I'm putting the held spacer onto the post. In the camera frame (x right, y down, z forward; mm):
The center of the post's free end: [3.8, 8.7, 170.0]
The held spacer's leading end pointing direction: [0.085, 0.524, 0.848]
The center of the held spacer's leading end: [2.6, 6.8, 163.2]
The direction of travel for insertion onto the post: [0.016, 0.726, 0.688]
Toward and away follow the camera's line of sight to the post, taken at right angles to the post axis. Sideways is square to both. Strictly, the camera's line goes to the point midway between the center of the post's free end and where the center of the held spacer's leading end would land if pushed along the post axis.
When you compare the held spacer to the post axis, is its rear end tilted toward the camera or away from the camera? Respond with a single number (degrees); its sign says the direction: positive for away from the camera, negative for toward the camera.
-15

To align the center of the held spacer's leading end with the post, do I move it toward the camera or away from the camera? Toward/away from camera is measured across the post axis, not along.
away

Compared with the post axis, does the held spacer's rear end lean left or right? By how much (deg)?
4° left

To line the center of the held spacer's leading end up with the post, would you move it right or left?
right
